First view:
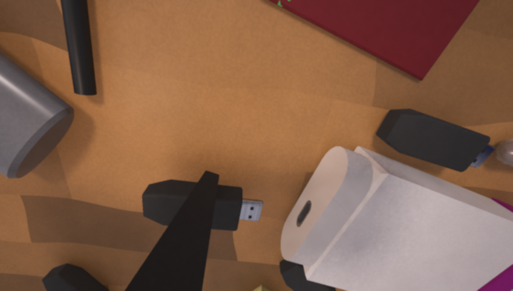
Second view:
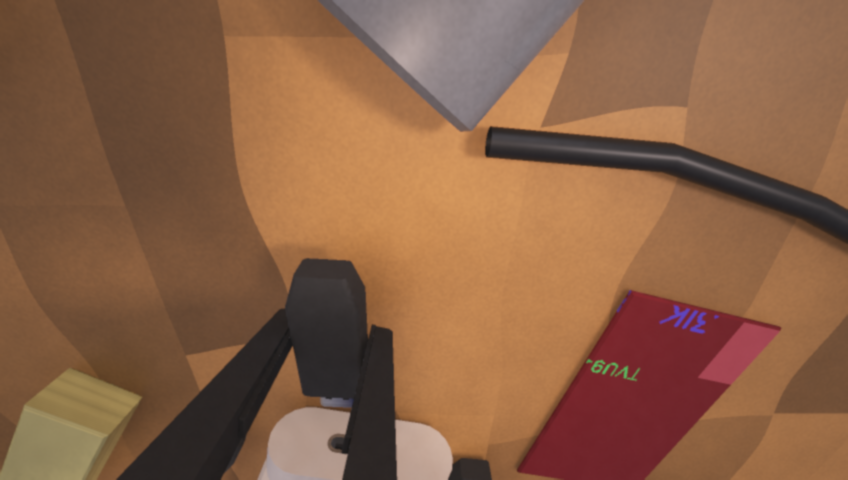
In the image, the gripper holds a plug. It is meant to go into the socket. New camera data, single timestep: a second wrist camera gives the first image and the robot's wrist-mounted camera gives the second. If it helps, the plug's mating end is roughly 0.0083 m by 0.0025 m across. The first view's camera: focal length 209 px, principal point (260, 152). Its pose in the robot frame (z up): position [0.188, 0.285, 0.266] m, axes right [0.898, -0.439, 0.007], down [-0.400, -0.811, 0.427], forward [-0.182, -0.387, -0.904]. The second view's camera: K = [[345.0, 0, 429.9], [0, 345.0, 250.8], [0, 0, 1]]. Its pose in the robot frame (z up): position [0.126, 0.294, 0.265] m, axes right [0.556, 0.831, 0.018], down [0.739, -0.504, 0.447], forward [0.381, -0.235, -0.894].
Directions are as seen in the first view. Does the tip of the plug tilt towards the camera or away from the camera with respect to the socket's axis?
Towards
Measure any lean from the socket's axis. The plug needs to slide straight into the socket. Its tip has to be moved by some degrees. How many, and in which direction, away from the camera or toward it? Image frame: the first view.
3 degrees, away from the camera.
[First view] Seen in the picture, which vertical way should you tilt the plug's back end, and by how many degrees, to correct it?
Up, 11°
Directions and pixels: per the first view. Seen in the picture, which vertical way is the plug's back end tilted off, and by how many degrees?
Down, 11°
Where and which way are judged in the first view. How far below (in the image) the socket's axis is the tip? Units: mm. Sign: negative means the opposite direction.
3.3
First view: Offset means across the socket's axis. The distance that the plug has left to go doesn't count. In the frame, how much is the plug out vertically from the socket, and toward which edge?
3.3 mm, toward the bottom edge
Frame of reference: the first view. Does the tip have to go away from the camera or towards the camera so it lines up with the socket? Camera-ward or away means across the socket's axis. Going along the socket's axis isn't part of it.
Towards
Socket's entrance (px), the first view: (303, 213)
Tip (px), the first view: (260, 211)
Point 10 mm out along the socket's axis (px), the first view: (276, 204)
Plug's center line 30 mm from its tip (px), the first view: (165, 201)
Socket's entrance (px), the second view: (349, 444)
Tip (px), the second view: (339, 402)
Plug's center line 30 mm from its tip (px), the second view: (326, 295)
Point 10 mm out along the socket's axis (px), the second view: (356, 417)
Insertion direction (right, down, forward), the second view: [-0.25, 0.87, 0.43]
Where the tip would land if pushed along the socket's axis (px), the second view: (332, 442)
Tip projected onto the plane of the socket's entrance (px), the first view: (298, 222)
